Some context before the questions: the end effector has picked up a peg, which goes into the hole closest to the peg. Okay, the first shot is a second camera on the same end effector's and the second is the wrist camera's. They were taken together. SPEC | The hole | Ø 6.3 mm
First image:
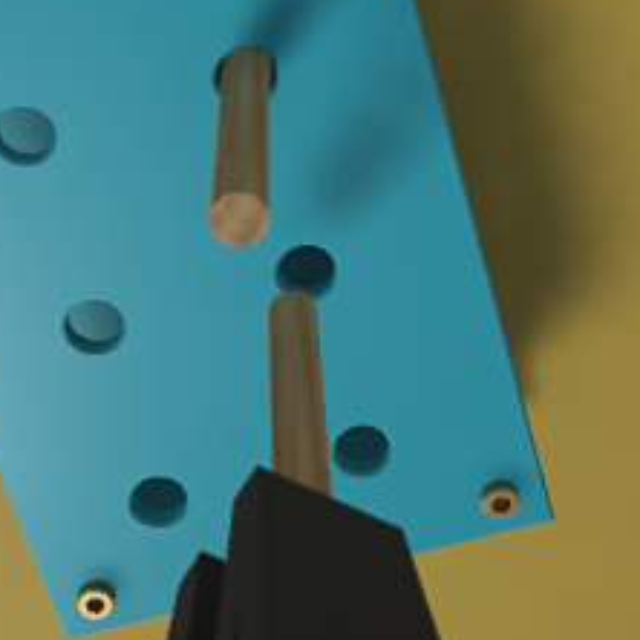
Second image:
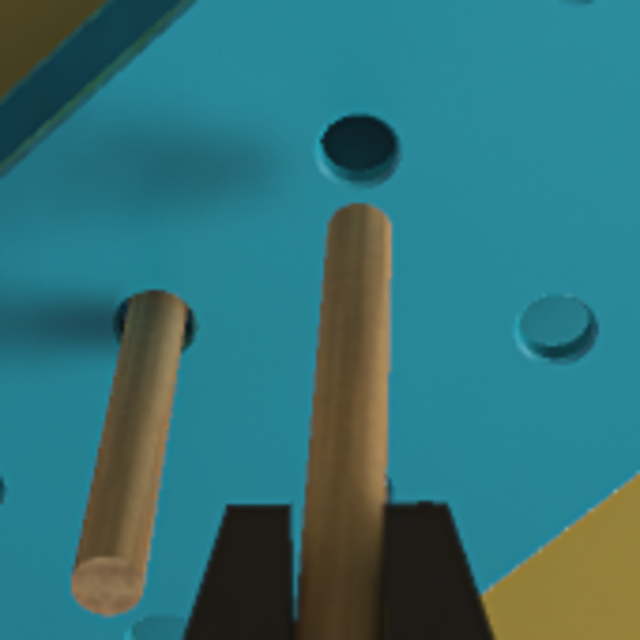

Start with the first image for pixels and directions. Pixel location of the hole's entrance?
(307, 272)
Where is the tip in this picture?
(292, 312)
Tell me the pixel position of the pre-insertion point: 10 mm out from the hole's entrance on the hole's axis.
(309, 334)
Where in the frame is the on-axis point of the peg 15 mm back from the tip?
(298, 416)
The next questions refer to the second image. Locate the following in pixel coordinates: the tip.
(359, 231)
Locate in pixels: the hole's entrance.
(358, 151)
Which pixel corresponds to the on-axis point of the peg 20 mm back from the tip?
(349, 425)
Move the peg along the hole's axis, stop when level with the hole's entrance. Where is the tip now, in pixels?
(359, 171)
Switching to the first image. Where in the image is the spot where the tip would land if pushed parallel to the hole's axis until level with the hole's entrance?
(291, 266)
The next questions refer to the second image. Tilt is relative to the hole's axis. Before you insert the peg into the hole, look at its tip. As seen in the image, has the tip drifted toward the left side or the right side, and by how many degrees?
The right side, 2 degrees
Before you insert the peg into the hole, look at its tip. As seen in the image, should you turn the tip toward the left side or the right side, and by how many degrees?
The left side, 2 degrees
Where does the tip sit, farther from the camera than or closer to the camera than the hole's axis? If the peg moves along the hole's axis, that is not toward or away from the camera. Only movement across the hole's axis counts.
farther
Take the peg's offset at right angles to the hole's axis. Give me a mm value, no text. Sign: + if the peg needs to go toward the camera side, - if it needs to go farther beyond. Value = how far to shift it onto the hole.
1.9
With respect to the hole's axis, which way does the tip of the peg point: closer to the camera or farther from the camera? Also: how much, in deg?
0 deg
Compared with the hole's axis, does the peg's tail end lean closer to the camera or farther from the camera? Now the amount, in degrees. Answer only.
0 deg
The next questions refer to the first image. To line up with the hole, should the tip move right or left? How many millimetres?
1.7 mm right
